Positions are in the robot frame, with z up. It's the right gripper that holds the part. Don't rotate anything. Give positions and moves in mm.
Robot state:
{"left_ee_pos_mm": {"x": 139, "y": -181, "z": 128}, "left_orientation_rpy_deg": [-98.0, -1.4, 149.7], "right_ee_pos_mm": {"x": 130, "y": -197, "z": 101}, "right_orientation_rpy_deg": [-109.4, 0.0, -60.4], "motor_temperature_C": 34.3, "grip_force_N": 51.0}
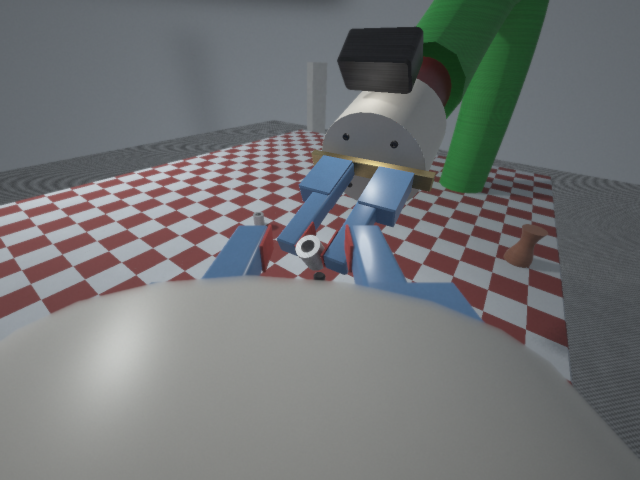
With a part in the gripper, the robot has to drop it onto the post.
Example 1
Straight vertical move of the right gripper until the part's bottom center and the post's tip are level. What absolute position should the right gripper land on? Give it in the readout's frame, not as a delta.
{"x": 130, "y": -197, "z": 90}

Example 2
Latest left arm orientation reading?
[-98.0, -1.4, 149.7]
